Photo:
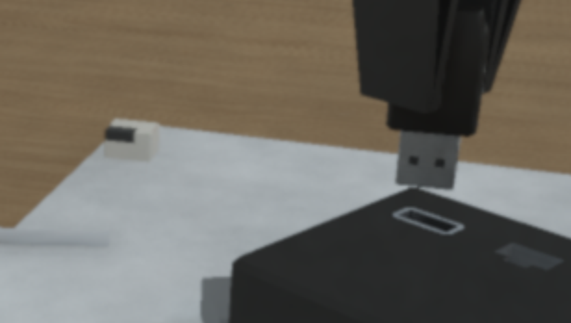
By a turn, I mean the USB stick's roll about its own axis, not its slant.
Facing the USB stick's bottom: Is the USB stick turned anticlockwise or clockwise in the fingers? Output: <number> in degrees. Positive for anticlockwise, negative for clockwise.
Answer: -29
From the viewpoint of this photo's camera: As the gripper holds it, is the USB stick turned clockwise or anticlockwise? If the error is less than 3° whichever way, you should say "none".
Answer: Anticlockwise
